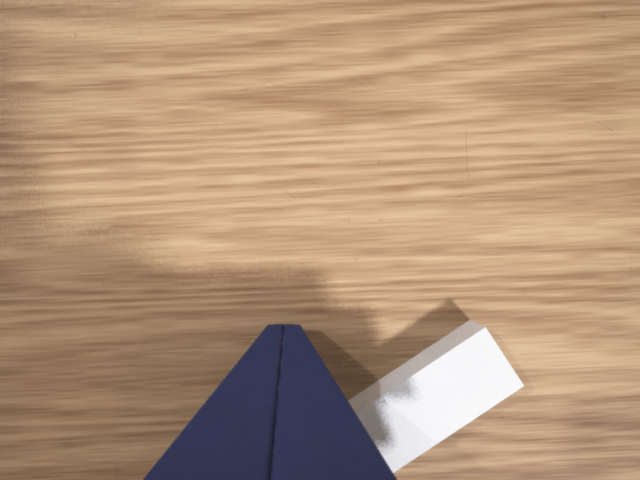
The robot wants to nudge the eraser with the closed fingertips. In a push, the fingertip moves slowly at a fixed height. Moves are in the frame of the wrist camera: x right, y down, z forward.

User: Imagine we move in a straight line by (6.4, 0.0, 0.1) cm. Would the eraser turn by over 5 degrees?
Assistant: Yes.

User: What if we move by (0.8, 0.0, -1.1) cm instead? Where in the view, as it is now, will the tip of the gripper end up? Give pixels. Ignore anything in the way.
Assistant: (309, 337)
